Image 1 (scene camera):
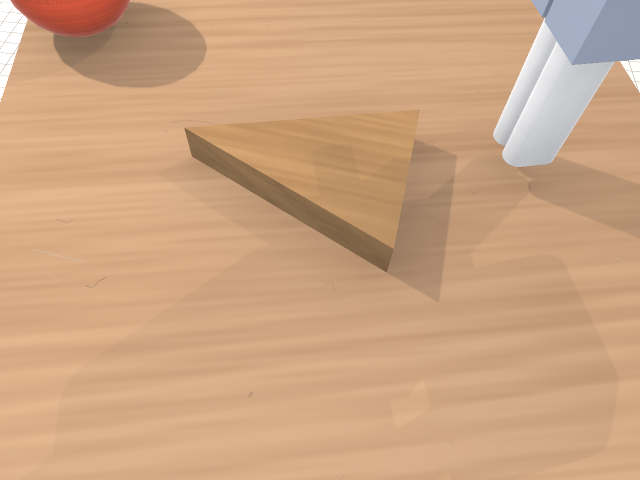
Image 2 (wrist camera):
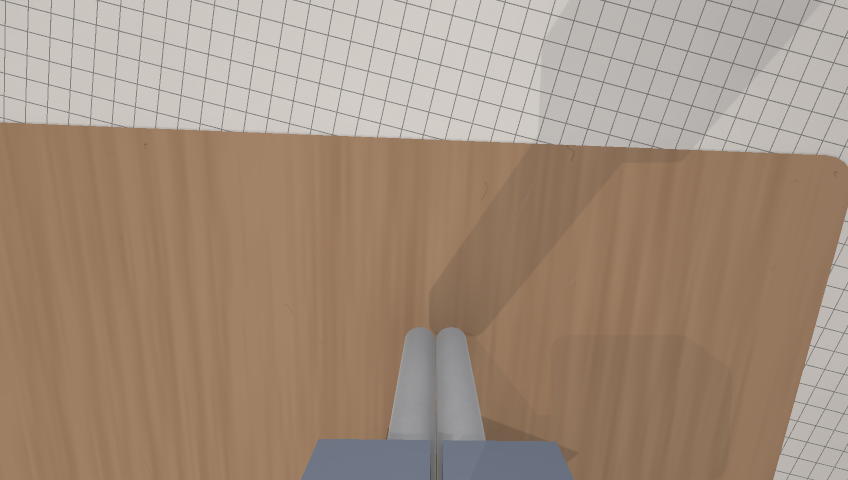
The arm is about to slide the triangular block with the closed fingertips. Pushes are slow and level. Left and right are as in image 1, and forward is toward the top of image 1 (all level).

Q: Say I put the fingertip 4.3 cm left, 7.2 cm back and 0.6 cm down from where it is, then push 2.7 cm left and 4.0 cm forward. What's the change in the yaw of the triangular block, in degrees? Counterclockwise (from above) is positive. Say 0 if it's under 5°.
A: -18
